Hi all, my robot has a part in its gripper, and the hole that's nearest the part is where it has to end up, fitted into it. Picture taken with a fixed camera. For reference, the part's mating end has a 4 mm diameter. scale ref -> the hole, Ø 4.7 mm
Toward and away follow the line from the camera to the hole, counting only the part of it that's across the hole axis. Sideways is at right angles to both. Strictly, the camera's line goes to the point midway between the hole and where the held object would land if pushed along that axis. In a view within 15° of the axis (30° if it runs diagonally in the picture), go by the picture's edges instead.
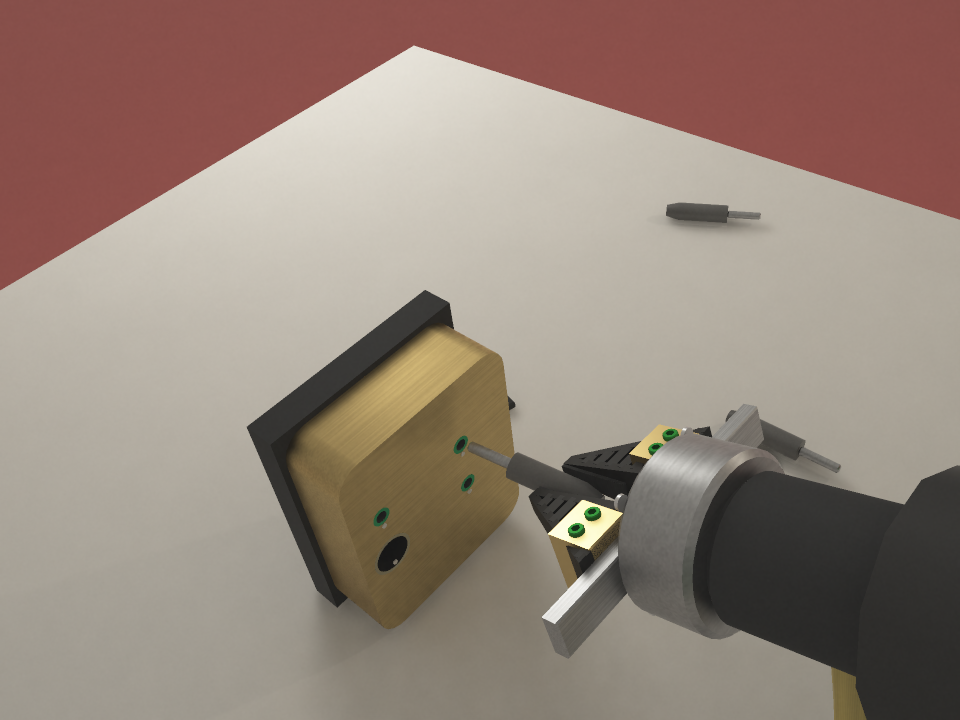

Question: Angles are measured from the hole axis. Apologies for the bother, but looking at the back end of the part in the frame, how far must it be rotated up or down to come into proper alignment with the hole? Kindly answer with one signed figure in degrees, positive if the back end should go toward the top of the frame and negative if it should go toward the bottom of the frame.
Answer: -8°
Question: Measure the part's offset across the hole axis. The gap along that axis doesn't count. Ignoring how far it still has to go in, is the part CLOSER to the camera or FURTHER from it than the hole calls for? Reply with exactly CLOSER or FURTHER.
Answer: CLOSER
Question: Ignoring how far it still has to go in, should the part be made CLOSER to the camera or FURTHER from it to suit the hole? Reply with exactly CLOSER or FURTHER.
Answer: FURTHER
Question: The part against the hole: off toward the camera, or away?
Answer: toward the camera
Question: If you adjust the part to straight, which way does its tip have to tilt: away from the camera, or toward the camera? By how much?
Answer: Away from the camera, 8 degrees
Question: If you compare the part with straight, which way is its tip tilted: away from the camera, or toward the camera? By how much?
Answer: Toward the camera, 8 degrees
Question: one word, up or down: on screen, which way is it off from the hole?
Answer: up
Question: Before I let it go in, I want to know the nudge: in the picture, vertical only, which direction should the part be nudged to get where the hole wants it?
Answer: Down
